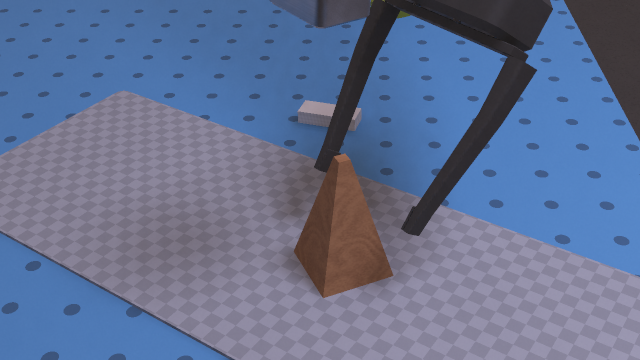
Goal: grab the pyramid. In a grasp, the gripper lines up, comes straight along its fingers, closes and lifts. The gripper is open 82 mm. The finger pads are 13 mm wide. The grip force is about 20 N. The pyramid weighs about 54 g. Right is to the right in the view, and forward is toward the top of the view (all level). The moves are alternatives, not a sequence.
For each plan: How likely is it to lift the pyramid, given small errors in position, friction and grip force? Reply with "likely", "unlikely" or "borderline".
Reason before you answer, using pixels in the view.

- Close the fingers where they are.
Open fingertips: [325, 172] and [406, 230]
Their height above the table: 48 mm
Way in: clear.
The fingers overlap it by 5 mm from their tips.
They meet a corner or a slope.
That's too steep for friction to hold.
Answer: unlikely

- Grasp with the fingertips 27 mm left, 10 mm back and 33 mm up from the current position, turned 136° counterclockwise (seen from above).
Open fingertips: [312, 207] and [327, 132]
Their height above the table: 81 mm
Way in: clear.
Between the pads: nothing. They close 3 mm short of it.
Answer: unlikely

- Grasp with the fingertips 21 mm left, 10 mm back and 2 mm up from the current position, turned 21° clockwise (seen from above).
Open fingertips: [313, 172] and [352, 245]
Their height above the table: 50 mm
Way in: clear.
The fingers overlap it by 32 mm from their tips.
Width at the pads: 27 mm
Once gripped, the pads press on it about 15° from head-on.
Weight: about 54 g
Center of mass: [342, 234]
The pads can hold that.
Answer: likely

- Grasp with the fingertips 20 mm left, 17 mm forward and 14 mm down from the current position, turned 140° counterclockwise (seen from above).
Open fingertips: [331, 239] and [334, 167]
Their height above the table: 34 mm
Way in: a finger hits the pyramid at [330, 226].
Answer: unlikely

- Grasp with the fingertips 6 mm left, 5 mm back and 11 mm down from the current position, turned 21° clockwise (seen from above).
Open fingertips: [335, 184] and [376, 256]
Their height above the table: 37 mm
Way in: clear.
The fingers overlap it by 17 mm from their tips.
Width at the pads: 34 mm
Once gripped, the pads press on it about 15° from head-on.
Weight: about 54 g
Center of mass: [342, 234]
The pads can hold that.
Answer: likely

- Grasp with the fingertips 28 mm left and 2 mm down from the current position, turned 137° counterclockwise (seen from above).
Open fingertips: [314, 242] and [326, 167]
Their height above the table: 46 mm
Way in: clear.
The fingers overlap it by 9 mm from their tips.
They only catch its edge, so the first finger pushes it aside.
Answer: unlikely
